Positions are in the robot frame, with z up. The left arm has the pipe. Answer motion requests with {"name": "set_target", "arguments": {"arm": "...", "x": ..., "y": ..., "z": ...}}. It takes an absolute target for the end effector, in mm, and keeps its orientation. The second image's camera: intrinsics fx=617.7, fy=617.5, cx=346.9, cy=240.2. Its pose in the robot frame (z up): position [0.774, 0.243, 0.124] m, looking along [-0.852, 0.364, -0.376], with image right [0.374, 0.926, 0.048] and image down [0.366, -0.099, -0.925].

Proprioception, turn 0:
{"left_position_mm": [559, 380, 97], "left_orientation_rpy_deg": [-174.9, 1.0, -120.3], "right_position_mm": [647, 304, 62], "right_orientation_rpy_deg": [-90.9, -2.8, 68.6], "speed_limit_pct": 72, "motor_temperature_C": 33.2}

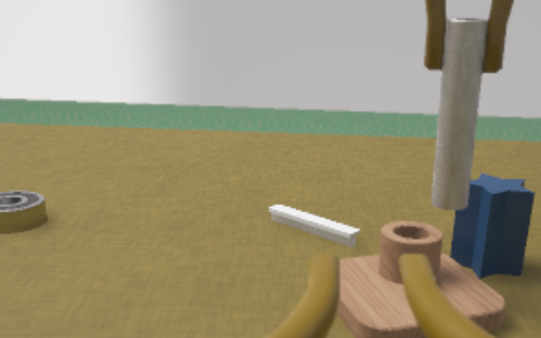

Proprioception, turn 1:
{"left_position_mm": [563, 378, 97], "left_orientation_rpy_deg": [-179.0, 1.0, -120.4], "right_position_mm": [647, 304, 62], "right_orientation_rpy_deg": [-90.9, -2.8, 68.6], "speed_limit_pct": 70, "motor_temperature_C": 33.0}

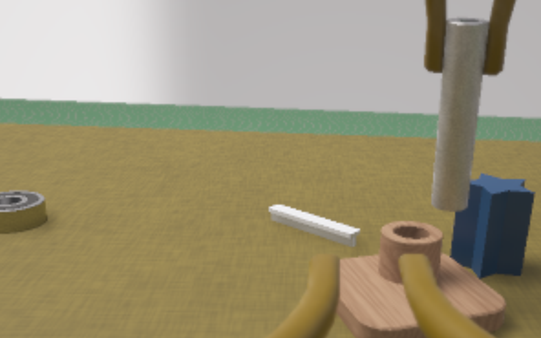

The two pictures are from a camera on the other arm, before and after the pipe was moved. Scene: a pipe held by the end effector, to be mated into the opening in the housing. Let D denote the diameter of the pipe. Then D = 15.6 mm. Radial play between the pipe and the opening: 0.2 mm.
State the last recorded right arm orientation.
[-90.9, -2.8, 68.6]
